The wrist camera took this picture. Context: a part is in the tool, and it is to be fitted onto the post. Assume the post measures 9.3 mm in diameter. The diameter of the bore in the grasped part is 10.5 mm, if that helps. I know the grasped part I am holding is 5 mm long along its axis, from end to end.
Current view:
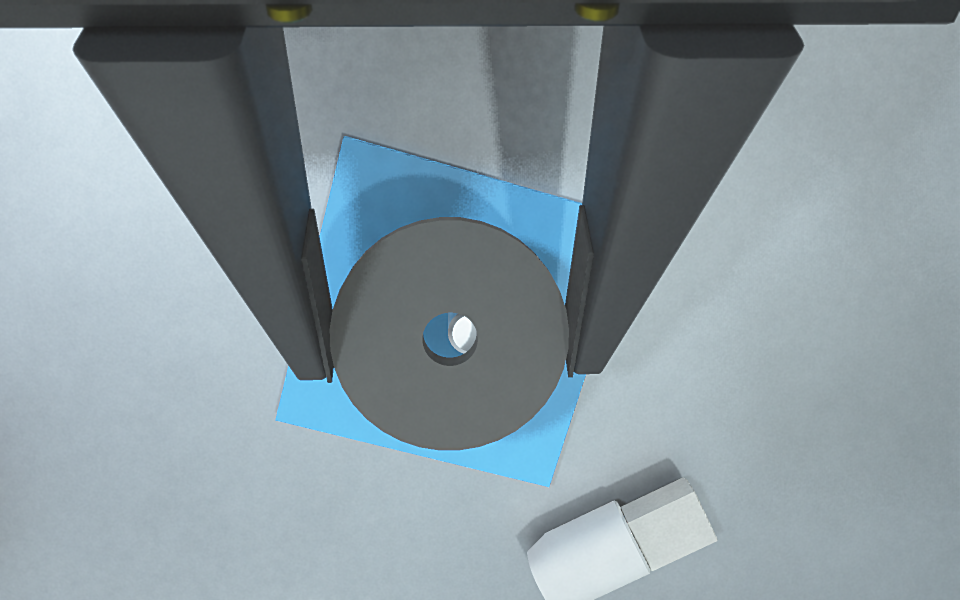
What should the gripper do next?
Move the part 4.2 mm to the right and 0.7 mm away from the viewer. Then slide it straight on.
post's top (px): (471, 333)
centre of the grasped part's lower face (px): (449, 331)
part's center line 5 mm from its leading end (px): (450, 338)
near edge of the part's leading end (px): (441, 217)
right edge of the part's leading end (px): (564, 323)
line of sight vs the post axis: 15.7°
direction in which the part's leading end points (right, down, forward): [-0.05, -0.23, 0.97]

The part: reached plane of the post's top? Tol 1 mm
yes
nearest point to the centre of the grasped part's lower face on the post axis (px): (471, 333)
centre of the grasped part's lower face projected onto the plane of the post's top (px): (449, 331)
